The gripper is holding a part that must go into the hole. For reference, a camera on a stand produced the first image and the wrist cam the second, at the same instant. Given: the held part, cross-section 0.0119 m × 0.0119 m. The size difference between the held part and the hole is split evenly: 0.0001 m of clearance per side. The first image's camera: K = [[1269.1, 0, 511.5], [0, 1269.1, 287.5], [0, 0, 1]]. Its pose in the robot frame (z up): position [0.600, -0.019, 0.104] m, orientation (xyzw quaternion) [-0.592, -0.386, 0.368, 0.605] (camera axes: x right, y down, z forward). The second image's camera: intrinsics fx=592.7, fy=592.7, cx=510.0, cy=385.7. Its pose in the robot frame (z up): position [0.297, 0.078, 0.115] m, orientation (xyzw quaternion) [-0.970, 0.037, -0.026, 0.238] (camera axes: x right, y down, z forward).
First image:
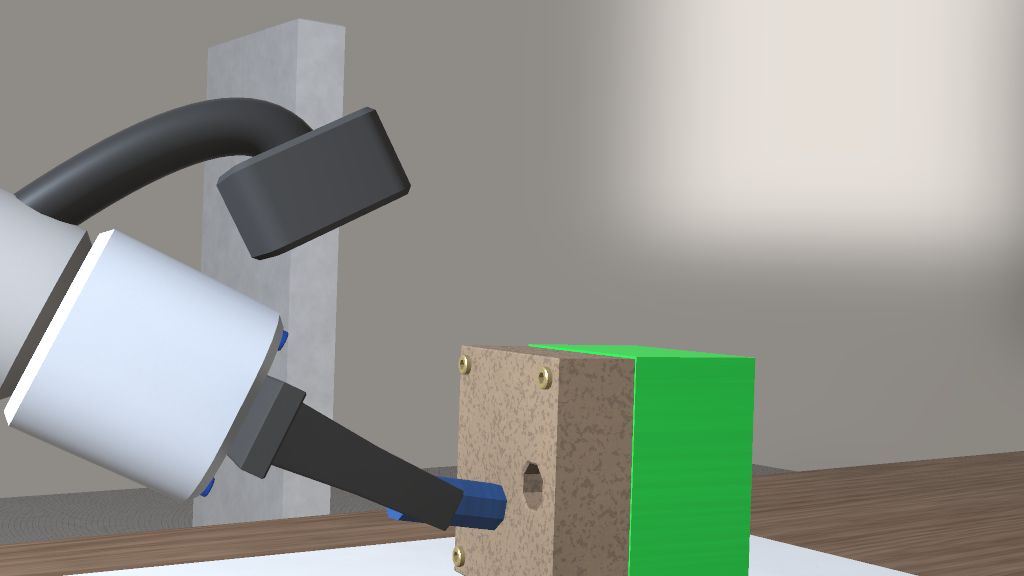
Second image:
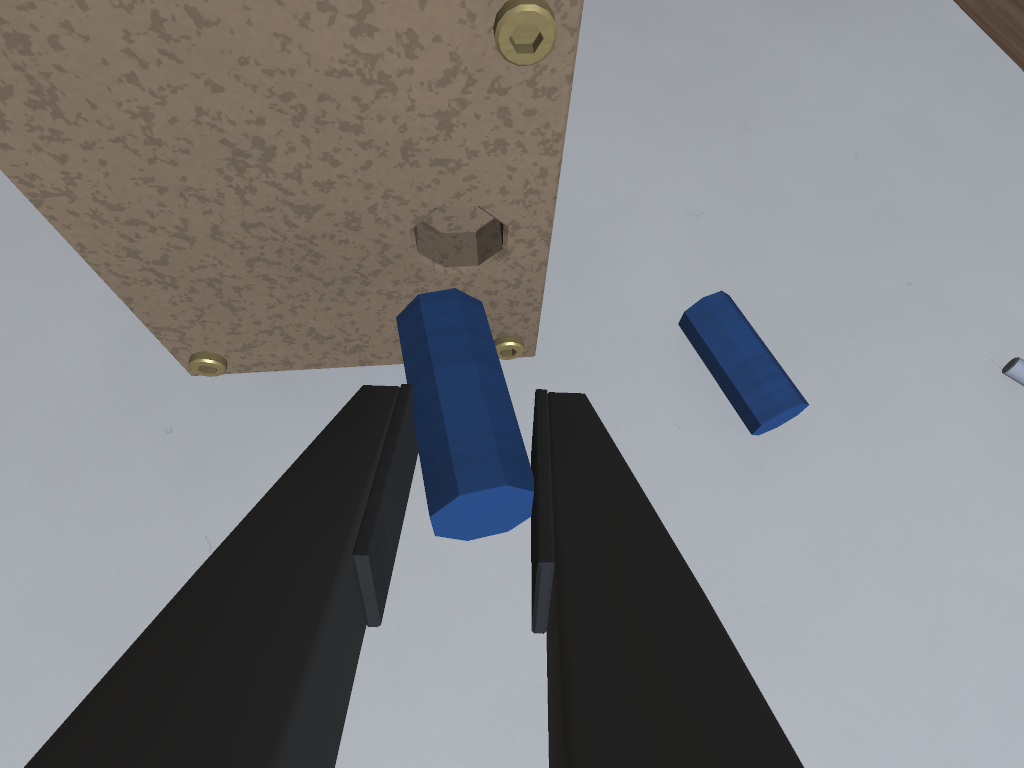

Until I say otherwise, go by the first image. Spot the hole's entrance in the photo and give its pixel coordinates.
(531, 487)
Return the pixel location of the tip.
(493, 506)
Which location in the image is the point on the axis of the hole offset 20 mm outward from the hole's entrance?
(462, 489)
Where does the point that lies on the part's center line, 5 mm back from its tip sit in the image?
(477, 504)
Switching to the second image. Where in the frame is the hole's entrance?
(459, 242)
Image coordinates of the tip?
(441, 322)
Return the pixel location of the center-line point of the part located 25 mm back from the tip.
(477, 478)
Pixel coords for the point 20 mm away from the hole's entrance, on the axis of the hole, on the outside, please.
(467, 367)
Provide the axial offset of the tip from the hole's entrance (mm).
9.5 mm
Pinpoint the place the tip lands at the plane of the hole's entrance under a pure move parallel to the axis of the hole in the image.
(439, 267)
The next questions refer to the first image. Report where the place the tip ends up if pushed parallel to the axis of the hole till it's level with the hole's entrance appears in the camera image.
(525, 504)
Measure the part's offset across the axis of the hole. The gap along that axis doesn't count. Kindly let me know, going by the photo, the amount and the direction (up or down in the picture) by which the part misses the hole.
Down, 4.7 mm
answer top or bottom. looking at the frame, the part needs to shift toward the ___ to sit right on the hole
top
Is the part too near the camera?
No
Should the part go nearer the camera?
Yes
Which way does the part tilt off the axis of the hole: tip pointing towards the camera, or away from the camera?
away
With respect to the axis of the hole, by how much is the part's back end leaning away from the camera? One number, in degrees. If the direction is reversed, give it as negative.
-10
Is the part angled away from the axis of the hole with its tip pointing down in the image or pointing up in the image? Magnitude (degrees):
down, 8°
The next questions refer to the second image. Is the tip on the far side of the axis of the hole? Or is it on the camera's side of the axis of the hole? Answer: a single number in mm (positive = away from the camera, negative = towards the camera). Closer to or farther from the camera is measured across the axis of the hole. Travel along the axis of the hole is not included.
5.4
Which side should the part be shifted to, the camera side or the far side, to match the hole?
The camera side, 5.4 mm.
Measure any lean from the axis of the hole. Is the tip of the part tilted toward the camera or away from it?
away
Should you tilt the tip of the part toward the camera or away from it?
toward
